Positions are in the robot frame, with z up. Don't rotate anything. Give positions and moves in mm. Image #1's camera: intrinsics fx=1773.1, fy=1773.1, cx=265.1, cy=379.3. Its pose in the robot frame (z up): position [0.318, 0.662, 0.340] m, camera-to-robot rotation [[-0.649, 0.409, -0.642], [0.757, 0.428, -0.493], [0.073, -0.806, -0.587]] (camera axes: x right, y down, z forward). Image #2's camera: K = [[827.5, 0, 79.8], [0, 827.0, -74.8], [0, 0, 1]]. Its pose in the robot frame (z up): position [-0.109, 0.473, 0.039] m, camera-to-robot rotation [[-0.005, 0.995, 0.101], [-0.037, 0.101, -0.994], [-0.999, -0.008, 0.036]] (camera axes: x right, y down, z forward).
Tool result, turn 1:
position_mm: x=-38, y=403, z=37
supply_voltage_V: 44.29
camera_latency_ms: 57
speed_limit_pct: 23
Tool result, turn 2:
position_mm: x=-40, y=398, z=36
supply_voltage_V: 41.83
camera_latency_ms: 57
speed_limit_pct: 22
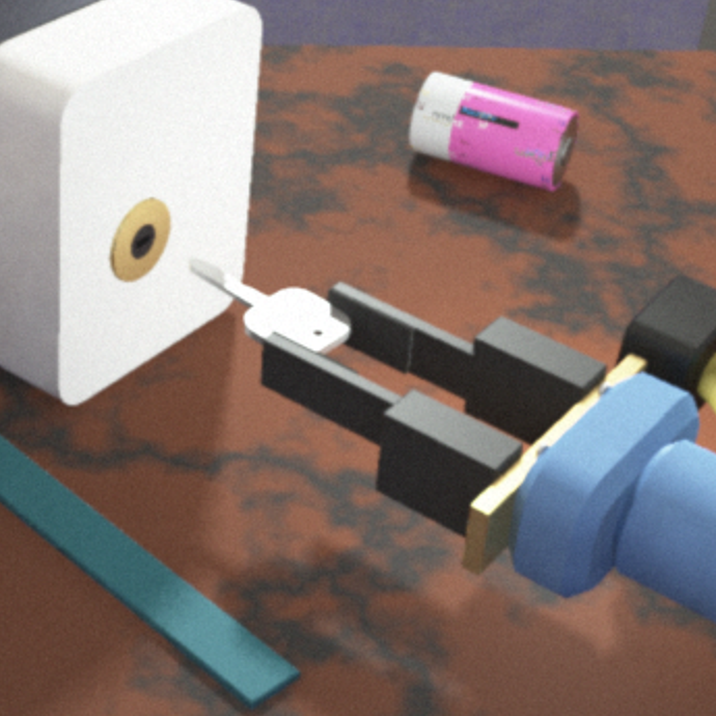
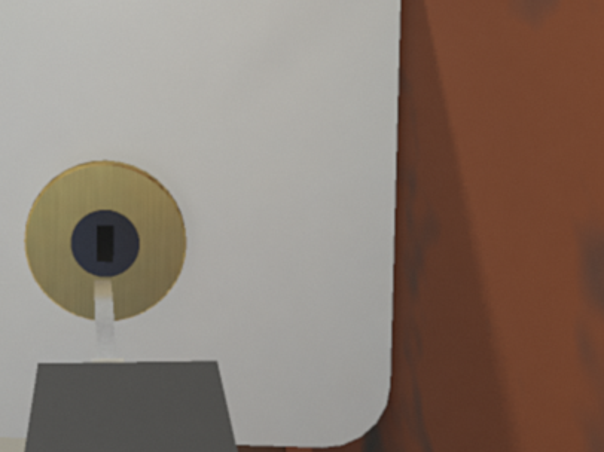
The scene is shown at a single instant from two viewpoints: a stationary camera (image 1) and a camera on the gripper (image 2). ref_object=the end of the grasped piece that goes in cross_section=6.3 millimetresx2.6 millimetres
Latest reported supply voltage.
41.83 V
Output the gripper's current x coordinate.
-40
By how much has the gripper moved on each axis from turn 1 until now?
x=-2, y=-5, z=-1
